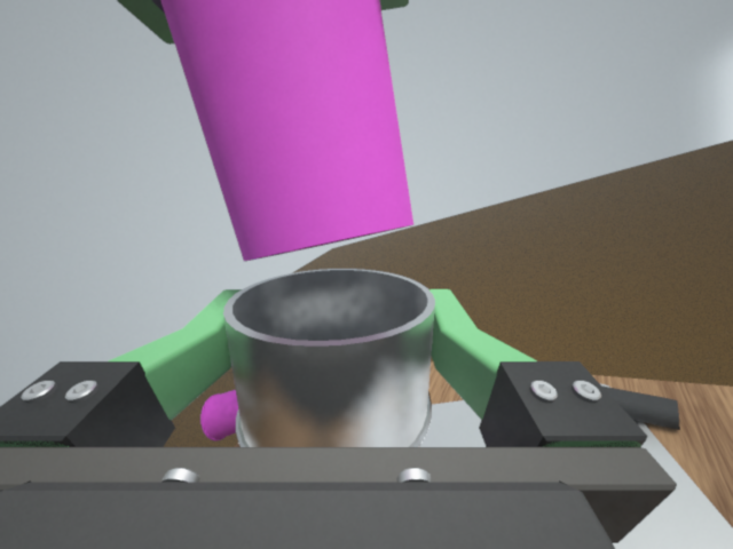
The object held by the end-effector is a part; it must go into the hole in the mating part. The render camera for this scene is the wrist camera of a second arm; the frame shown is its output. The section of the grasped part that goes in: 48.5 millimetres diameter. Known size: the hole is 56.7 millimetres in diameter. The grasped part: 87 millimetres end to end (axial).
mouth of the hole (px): [333, 293]
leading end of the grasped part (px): [331, 242]
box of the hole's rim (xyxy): [232, 270, 427, 340]
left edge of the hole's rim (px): [237, 298]
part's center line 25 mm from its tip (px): [311, 155]
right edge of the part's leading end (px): [410, 226]
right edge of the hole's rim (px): [422, 289]
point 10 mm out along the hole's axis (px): [332, 262]
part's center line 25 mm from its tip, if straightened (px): [328, 150]
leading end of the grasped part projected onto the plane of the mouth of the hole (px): [333, 293]
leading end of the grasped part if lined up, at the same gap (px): [332, 243]
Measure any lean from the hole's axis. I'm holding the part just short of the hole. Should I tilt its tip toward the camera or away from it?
Away from the camera.
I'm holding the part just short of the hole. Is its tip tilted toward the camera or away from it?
Toward the camera.
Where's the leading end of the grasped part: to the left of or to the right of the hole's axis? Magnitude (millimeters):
0 mm
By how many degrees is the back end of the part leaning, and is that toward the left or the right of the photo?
11°, toward the left.
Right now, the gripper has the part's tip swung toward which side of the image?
Right
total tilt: 15°
